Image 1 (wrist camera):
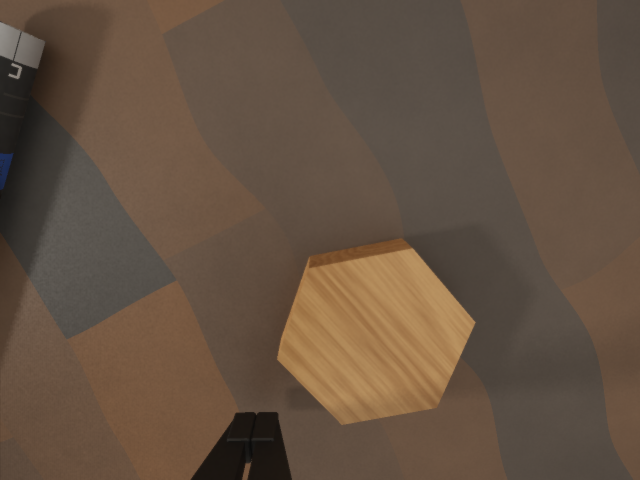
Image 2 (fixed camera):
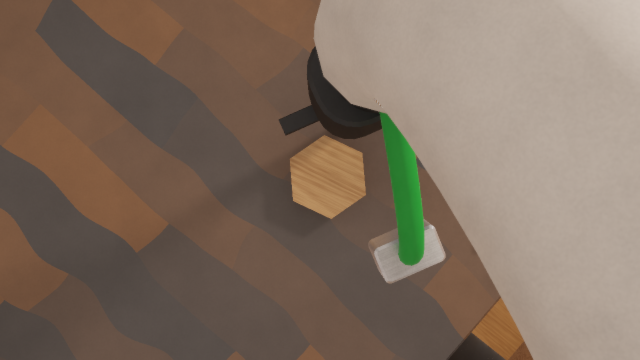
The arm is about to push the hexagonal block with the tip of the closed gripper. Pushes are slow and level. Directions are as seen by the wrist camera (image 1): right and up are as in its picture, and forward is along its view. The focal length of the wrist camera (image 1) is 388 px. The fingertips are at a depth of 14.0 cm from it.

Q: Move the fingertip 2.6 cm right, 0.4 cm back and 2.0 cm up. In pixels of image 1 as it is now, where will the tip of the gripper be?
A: (330, 370)

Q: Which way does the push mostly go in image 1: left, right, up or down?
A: right

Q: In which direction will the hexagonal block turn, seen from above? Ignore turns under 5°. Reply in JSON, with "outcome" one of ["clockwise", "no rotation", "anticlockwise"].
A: {"outcome": "no rotation"}

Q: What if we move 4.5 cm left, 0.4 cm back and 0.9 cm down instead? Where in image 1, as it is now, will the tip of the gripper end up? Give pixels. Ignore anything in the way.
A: (128, 454)
